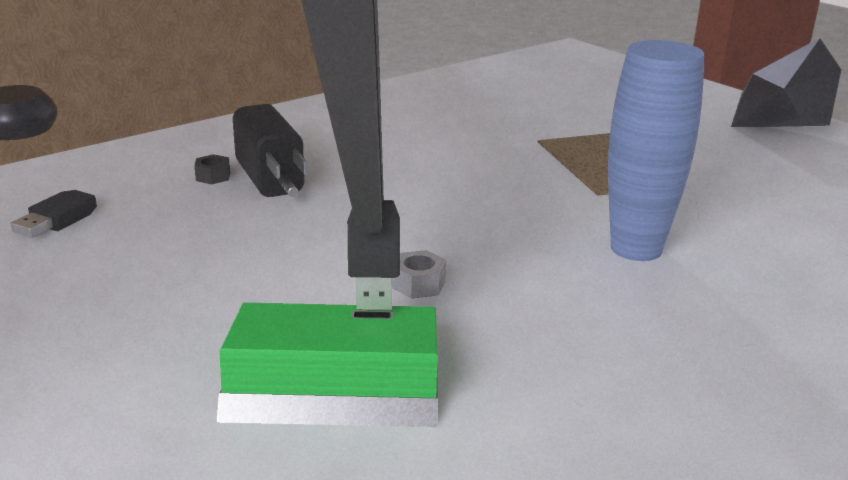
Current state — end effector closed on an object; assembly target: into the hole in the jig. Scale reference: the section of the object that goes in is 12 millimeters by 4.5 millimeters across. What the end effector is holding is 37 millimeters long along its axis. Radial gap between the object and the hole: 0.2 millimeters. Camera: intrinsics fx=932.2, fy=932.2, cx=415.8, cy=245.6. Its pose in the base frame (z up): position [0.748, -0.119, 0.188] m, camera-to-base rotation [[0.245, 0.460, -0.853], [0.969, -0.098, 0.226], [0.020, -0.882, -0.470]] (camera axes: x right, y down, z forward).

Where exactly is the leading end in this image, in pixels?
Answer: x=374, y=307
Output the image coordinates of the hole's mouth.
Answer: x=372, y=314
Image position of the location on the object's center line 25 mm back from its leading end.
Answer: x=374, y=237
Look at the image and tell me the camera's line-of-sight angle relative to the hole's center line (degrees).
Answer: 67°
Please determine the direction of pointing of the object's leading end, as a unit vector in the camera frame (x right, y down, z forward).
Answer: [-0.01, 0.97, 0.26]
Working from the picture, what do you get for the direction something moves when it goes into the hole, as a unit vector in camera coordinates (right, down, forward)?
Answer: [-0.02, 0.95, 0.32]
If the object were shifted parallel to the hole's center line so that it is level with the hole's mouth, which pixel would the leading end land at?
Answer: x=374, y=314
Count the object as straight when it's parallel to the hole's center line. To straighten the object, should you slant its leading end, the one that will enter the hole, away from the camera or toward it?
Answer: away
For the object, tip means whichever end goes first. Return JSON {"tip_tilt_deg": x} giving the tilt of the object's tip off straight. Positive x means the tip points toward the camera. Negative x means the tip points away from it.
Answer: {"tip_tilt_deg": 4}
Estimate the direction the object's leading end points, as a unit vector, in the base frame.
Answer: [0.22, -0.04, -0.97]
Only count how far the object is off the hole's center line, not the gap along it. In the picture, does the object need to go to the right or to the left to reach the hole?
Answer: It needs to go to the left.
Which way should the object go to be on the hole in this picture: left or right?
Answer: left
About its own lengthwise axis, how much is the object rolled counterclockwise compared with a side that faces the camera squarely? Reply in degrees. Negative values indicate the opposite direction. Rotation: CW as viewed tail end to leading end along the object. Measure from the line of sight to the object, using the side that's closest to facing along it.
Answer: -3
